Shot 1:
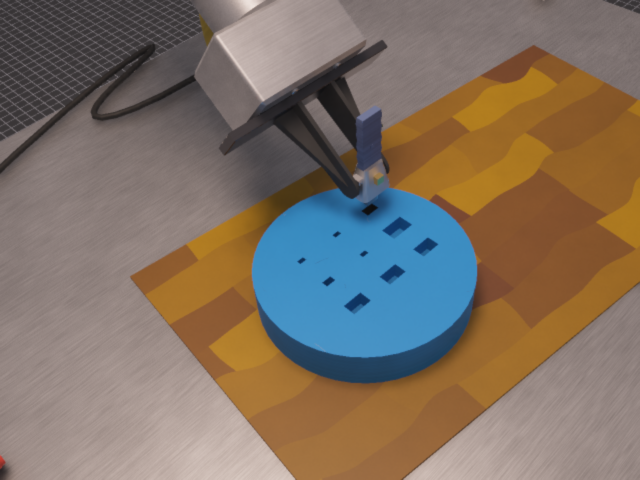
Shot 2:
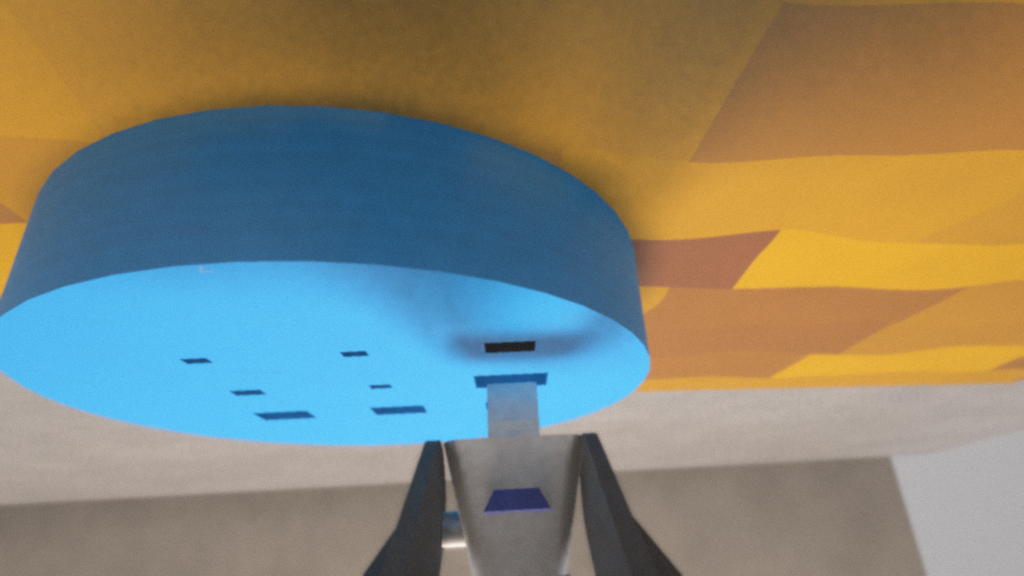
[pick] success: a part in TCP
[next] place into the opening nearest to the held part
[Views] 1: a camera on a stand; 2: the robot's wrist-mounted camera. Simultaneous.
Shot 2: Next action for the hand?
It's lined up and straight, so push it straight in.
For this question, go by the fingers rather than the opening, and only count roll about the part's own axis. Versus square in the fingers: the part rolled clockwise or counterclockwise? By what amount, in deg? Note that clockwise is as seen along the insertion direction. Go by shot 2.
0°
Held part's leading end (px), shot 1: (369,200)
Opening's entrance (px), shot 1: (369,209)
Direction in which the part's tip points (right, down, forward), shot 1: [0.05, 0.67, 0.74]
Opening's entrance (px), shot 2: (510,347)
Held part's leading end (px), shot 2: (511,386)
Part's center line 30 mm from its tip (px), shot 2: (519,565)
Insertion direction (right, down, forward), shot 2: [-0.05, -0.91, 0.42]
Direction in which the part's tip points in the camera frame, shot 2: [-0.05, -0.91, 0.42]
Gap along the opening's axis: 8 mm
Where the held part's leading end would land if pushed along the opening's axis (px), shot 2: (510,347)
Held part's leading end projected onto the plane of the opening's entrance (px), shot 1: (369,209)
